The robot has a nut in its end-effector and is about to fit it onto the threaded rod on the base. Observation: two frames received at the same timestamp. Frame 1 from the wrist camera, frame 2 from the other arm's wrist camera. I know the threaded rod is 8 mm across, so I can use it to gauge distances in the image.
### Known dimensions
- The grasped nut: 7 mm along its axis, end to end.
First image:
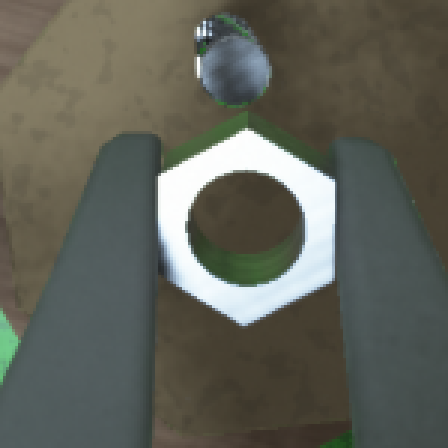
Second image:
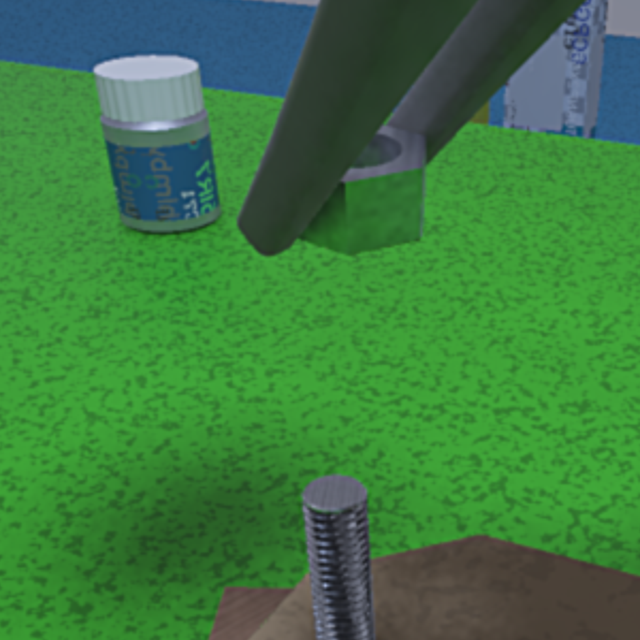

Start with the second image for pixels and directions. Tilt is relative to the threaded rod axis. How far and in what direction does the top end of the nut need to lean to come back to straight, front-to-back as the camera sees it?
5° away from the camera

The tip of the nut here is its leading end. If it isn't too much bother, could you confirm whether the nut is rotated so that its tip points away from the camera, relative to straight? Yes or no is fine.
Yes

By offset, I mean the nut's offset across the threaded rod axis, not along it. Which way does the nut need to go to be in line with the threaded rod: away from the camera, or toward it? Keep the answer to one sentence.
It needs to go away from the camera.
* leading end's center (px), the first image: [246, 200]
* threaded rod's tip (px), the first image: [234, 71]
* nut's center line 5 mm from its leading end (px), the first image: [245, 220]
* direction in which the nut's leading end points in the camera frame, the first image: [0.08, -0.10, 0.99]
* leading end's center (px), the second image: [356, 221]
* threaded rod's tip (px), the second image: [334, 491]
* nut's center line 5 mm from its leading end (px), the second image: [354, 168]
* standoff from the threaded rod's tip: 33.2 mm
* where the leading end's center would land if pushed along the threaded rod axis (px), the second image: [370, 508]
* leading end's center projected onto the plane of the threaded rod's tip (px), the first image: [227, 124]

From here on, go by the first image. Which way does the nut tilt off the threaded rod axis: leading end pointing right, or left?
right

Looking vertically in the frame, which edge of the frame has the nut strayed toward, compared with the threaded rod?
The bottom edge

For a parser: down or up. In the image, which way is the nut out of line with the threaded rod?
down

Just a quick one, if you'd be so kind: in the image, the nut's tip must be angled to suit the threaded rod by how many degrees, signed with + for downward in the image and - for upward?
+3°

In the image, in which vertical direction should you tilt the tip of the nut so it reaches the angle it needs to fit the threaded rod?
Down
